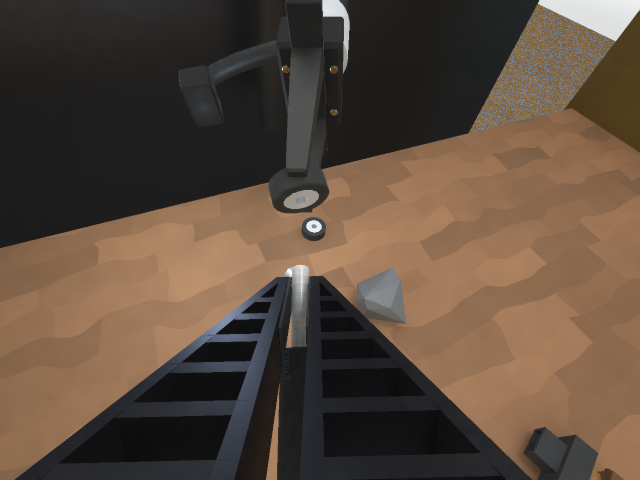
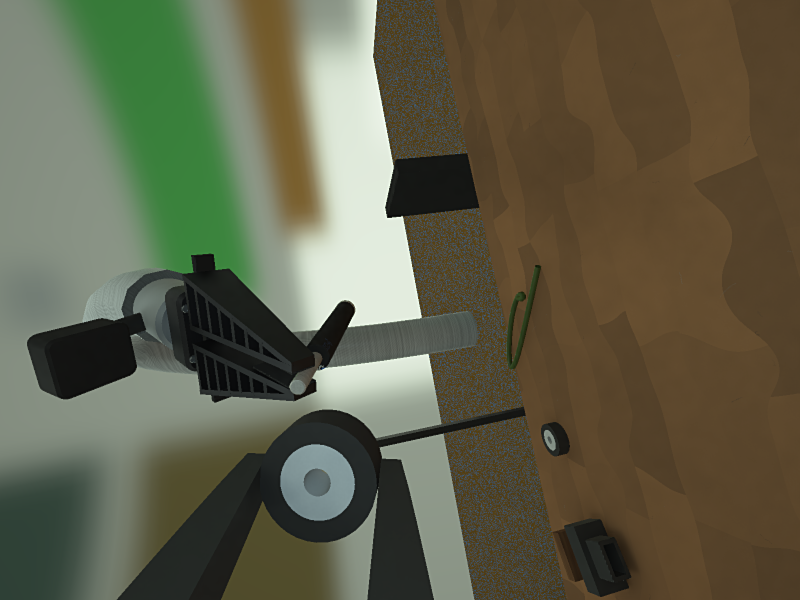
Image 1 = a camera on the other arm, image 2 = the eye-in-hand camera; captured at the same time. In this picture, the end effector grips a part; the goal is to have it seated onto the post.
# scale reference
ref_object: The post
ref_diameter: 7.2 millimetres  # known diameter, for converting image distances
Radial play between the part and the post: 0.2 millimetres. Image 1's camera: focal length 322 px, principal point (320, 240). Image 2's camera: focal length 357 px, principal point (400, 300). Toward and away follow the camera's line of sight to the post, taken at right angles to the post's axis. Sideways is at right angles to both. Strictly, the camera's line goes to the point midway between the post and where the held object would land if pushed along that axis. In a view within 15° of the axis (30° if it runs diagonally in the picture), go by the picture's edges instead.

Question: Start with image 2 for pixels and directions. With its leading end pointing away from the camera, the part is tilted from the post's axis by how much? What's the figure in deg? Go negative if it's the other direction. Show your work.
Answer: Leading end at (329, 461)
10 mm back along its center line: (319, 478)
If it were straight, that would be at (322, 486)
The difference has a component of 5.7 px toward the camera
At about 3.05 px/mm, that's 5.7 / 3.05 = 1.9 mm
Its rear end leans asin(1.9 / 10) = 11° that way, so its leading end points away from the camera
So: 11

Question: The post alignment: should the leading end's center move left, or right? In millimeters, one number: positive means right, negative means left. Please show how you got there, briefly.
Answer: Leading end at (329, 461), post at (297, 387)
Gap along the axis ≈ 49.1 mm
Pushed straight on, it lands at (353, 386)
Its miss has a component of 49.9 px right
Scale that way ≈ 2.28 px/mm
Offset = 49.9 / 2.28 = 21.9 mm
So: -21.9

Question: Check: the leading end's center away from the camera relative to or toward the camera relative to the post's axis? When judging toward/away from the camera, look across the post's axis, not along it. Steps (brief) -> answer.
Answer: Image 2: leading end at (329, 461), post at (297, 387)
Image 1: leading end at (301, 200), post at (300, 267)
Let g be the gap along the axis, d the offset away from image 2's camera, and s the offset to the right in image 2
s ≈ 21.9 mm
In image 2 it looks 14.0 mm out along the axis: 0.53 g + 0.84 d - 0.1 s = 14.0
In image 1 it looks 37.8 mm out along the axis: 0.94 g + 0.16 d - 0.3 s = 37.8
Solving: g = 49.2 mm, d = -11.8 mm
So: toward

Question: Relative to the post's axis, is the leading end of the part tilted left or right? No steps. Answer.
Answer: right
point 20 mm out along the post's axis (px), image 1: (300, 226)
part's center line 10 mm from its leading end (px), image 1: (297, 185)
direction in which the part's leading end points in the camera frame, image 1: [0.26, 0.90, -0.34]
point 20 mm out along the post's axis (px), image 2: (282, 412)
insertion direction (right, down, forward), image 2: [0.02, -0.24, 0.97]
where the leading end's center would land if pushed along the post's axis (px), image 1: (301, 284)

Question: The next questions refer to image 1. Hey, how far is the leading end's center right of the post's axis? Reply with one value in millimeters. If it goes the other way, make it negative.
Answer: 0.4

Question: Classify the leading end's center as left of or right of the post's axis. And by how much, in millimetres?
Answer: right, 0.4 mm
